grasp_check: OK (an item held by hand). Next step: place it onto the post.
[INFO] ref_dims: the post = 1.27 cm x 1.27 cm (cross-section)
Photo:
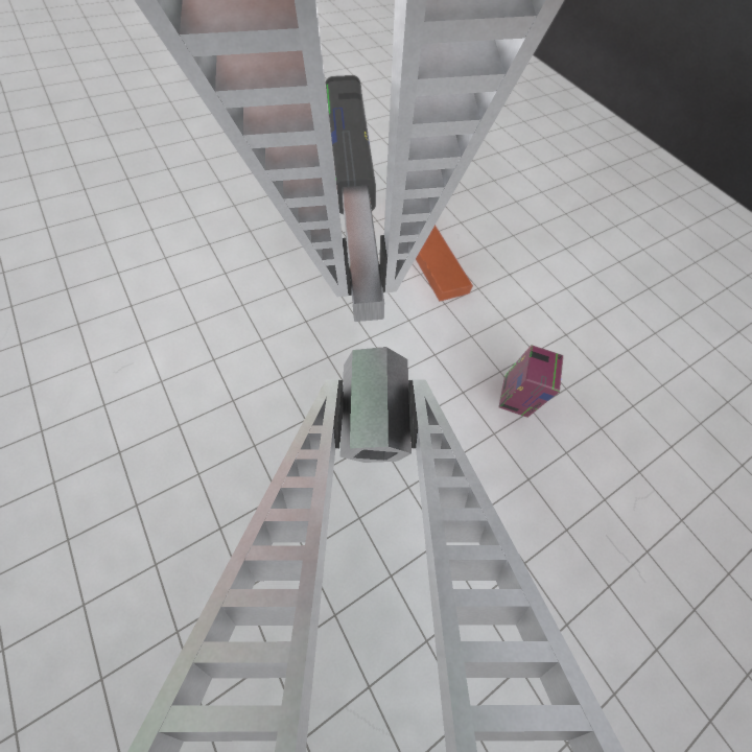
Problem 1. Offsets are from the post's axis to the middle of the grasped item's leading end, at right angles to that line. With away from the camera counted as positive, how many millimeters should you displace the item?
-4.1 mm

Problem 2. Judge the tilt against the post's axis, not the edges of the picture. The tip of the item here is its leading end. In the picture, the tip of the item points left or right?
right

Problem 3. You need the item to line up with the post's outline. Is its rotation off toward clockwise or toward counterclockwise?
It's off toward clockwise.

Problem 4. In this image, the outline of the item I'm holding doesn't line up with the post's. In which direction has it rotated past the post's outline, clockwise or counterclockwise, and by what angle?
Clockwise, 19°.
